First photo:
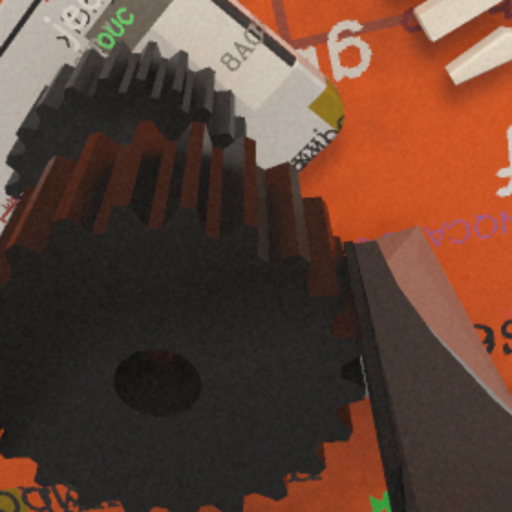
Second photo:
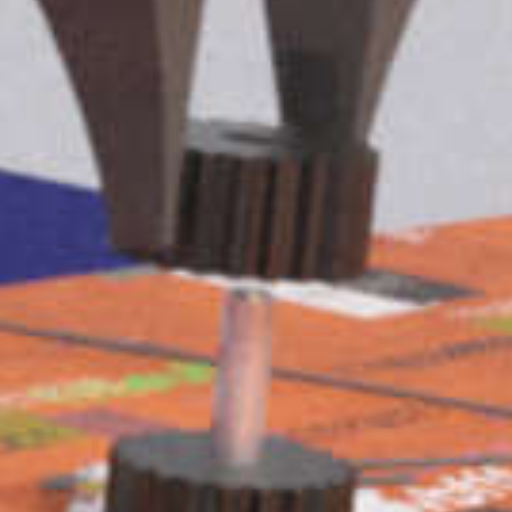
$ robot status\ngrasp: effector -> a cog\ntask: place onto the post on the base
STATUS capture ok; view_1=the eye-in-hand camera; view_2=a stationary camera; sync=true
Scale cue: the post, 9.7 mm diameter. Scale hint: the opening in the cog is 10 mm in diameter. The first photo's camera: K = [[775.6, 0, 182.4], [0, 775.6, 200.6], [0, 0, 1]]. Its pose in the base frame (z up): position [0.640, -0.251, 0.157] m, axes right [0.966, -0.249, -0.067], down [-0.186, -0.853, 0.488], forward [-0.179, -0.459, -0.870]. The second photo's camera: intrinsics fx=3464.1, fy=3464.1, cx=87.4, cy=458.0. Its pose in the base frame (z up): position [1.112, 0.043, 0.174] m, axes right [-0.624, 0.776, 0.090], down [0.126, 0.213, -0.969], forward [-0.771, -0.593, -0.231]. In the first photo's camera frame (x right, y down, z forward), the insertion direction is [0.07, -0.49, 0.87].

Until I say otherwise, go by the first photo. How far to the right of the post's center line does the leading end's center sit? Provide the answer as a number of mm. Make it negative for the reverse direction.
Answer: 10

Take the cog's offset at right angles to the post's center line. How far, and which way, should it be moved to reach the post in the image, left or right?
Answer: 10 mm left

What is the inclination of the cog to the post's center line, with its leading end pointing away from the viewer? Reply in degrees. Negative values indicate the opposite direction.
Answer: 0

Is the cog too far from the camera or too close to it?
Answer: Too close to the camera, by 12 mm.

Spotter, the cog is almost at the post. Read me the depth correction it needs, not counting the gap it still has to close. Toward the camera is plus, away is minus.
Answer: -12 mm

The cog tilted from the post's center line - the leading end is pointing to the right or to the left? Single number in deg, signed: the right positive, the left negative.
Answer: 0
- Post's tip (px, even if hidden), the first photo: (98, 295)
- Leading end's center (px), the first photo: (172, 276)
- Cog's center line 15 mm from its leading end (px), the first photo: (162, 347)
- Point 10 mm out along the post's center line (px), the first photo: (87, 337)
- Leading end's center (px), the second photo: (237, 257)
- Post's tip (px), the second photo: (251, 287)
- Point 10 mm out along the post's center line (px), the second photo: (256, 233)
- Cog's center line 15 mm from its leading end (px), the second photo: (246, 174)
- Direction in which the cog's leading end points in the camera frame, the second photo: [-0.09, 0.97, 0.23]
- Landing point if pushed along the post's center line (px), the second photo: (232, 300)
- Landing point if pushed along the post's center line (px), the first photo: (176, 246)
